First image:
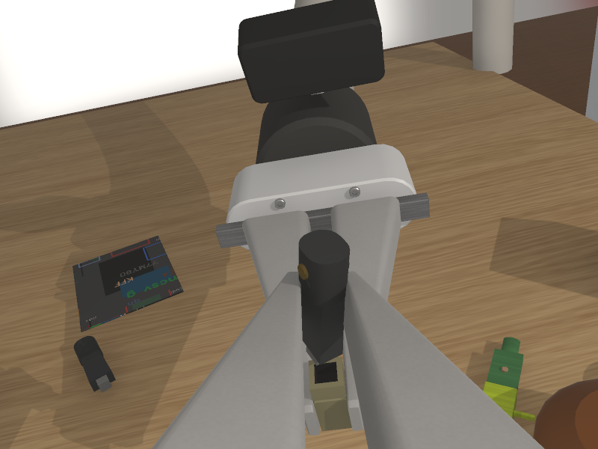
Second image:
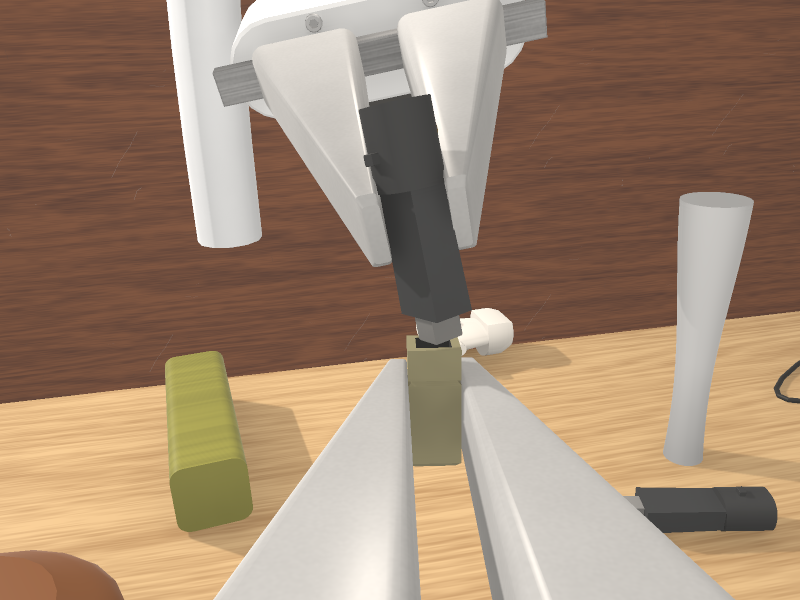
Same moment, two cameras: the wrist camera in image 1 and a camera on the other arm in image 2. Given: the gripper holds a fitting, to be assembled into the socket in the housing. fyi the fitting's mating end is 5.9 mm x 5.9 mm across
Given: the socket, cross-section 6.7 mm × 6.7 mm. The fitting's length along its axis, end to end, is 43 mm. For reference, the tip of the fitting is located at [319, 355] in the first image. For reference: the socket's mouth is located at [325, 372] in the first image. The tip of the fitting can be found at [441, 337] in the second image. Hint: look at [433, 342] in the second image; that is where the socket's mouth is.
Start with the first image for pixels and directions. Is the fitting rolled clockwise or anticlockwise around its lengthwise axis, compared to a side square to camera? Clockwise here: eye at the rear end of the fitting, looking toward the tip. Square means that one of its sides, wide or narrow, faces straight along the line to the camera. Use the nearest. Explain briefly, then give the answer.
Across its tip, its midline runs from [311, 359] to [328, 351]
Square to the camera, that would run from [309, 354] to [329, 355]
So it's rolled about 33° anticlockwise
So: Anticlockwise
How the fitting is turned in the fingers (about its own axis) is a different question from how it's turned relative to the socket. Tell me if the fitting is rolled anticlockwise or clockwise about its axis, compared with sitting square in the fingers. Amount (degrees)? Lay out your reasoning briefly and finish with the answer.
Across its tip, its midline runs from [311, 359] to [328, 351]
Square in the fingers, that would run from [309, 355] to [329, 355]
So it's rolled about 29° anticlockwise
So: Anticlockwise, 29°
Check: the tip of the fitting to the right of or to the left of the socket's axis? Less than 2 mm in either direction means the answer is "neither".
neither
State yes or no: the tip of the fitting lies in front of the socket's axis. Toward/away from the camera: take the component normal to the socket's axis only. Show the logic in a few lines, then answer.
The first image: tip at [319, 355], socket at [325, 372]
The second image: tip at [441, 337], socket at [433, 342]
Let g be the gap along the axis, d the offset away from the first image's camera, and s the offset to the right in the first image
s ≈ -0.4 mm
In the first image it looks 5.3 mm out along the axis: 0.59 g + 0.81 d = 5.3
In the second image it looks 0.9 mm out along the axis: 0.95 g - 0.29 d - 0.07 s = 0.9
Solving: g = 2.4 mm, d = 4.8 mm
So: No
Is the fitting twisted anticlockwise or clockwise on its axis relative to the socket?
Anticlockwise
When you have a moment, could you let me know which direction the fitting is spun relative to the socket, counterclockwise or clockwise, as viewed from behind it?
Counterclockwise
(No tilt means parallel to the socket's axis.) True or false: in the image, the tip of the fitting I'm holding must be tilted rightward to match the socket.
True
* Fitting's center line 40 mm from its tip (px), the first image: [323, 255]
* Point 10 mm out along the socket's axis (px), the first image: [320, 351]
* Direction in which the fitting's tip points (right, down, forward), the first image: [0.00, 0.78, 0.62]
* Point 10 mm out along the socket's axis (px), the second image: [432, 292]
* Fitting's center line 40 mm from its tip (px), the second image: [397, 119]
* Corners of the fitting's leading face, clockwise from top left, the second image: [419, 340], [445, 330], [462, 335], [436, 345]
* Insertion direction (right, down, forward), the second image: [0.02, 0.97, 0.24]
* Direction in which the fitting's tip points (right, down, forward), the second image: [0.20, 0.95, 0.24]
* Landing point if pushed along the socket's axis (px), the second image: [441, 349]
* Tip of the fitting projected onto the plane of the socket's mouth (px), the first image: [320, 359]
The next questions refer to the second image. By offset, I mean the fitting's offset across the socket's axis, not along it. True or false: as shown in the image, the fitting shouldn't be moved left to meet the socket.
False
